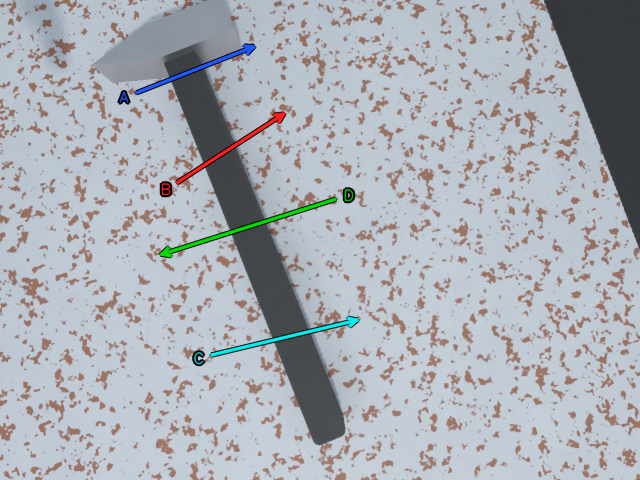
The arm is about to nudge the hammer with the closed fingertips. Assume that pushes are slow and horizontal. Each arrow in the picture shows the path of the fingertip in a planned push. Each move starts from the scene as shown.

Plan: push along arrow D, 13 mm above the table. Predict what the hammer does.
It slides, and turns clockwise by about 30° (seen from above).

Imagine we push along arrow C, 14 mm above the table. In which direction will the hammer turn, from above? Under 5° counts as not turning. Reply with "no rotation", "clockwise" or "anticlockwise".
anticlockwise

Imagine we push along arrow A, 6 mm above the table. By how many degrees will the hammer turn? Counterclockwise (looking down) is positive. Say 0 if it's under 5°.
-17
